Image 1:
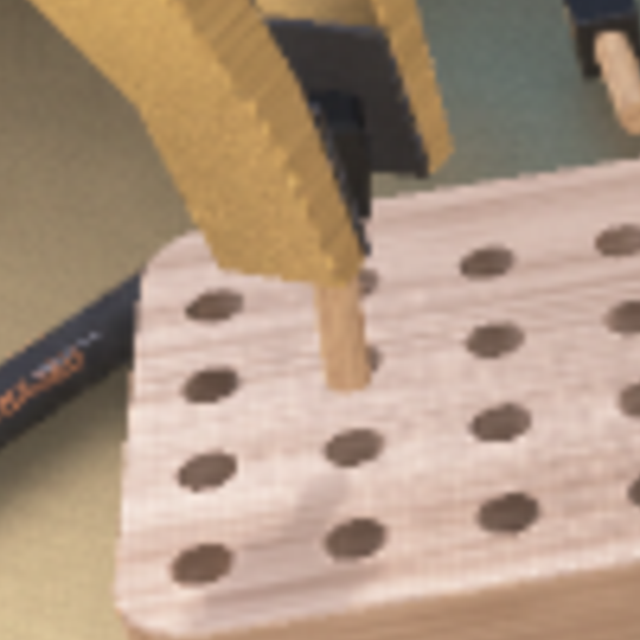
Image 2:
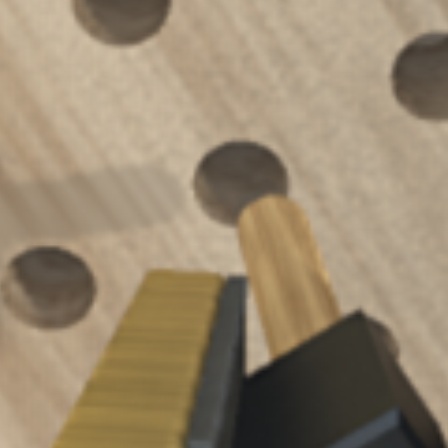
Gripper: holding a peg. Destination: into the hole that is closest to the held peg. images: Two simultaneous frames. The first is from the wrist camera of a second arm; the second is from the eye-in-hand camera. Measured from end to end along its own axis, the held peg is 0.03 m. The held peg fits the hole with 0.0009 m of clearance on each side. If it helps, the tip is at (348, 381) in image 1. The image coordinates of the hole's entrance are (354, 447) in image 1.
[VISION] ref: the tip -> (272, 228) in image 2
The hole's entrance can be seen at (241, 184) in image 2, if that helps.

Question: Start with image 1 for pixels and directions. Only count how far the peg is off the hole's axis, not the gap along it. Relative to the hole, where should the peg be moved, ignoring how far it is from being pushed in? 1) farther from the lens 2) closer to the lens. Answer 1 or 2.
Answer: 2
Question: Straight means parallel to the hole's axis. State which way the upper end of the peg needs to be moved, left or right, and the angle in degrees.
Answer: Left, 7 degrees
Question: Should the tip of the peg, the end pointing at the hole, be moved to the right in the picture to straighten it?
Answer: Yes
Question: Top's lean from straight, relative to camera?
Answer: 5° away from the camera.
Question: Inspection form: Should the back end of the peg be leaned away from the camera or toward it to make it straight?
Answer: The back end should be leaned 5° toward the camera.
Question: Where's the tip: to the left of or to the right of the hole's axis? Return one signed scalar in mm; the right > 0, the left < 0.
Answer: 1
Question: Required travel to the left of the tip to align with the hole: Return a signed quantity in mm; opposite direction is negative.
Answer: 1
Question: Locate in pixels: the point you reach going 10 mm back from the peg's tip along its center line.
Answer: (337, 295)
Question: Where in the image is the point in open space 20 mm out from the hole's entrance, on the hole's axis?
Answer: (311, 290)
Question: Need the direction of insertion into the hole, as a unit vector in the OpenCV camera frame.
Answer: [0.08, 0.74, 0.67]
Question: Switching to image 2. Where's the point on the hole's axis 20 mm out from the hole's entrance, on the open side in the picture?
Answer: (239, 330)
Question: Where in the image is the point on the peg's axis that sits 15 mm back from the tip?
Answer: (312, 353)
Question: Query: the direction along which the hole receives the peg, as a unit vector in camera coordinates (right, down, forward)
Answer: [-0.04, -0.33, 0.94]
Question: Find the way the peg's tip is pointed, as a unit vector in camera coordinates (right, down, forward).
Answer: [-0.18, -0.36, 0.91]
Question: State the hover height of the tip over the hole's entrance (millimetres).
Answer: 7 mm
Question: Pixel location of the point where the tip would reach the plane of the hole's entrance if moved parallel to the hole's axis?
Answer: (271, 182)
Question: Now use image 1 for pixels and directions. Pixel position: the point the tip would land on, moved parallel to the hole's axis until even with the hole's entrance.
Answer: (363, 435)
